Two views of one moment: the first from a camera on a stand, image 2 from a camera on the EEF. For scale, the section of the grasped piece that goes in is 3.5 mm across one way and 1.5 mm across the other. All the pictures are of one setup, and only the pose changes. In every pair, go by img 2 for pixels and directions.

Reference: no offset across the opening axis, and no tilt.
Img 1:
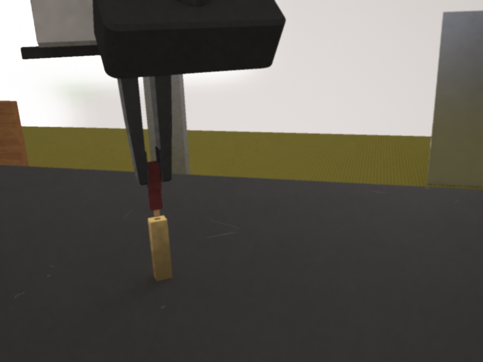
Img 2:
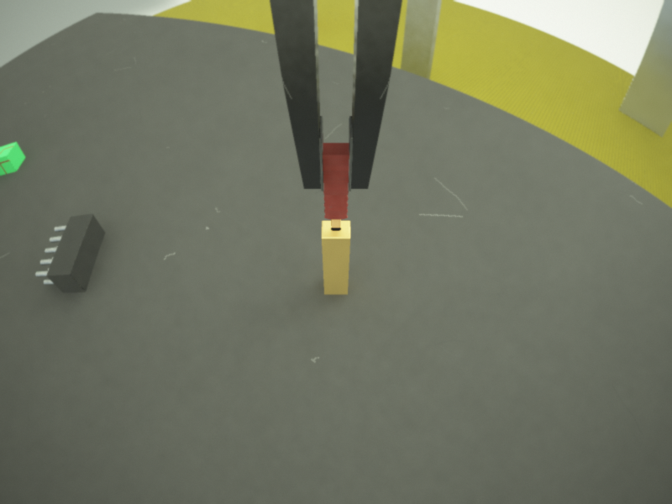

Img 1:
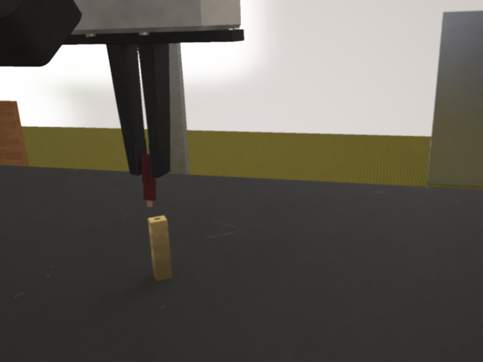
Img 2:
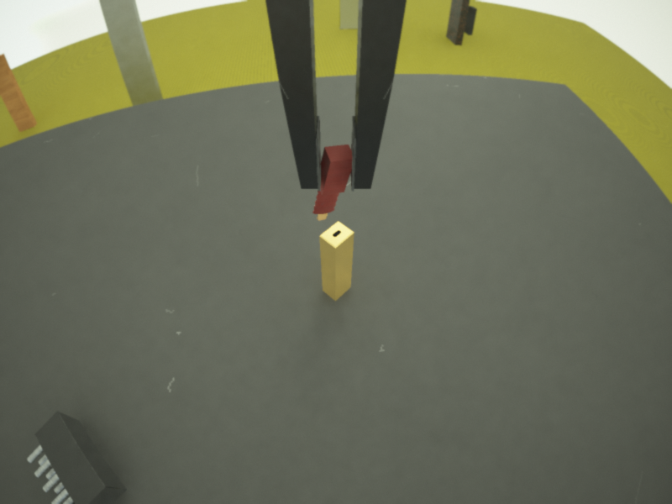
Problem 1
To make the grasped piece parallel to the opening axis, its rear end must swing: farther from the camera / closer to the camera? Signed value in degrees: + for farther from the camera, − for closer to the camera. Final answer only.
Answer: +8
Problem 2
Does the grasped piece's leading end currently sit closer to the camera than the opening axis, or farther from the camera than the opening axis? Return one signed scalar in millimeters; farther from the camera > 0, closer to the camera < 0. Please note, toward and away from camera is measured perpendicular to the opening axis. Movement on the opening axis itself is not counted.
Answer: +1.4
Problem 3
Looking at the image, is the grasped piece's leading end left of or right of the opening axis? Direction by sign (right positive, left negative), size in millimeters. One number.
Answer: -5.6

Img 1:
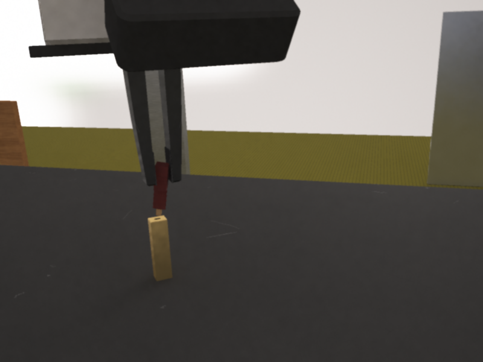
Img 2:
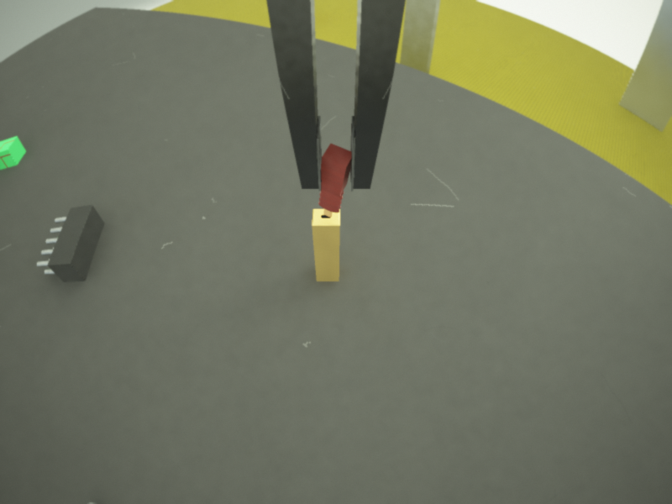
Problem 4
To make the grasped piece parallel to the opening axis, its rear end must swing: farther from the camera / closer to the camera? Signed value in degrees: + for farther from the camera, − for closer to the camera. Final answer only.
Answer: +12
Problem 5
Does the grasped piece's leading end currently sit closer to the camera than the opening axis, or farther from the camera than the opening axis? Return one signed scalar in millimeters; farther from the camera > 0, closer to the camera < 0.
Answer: -1.4
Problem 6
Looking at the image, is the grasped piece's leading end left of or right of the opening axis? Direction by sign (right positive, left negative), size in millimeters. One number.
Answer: +0.7
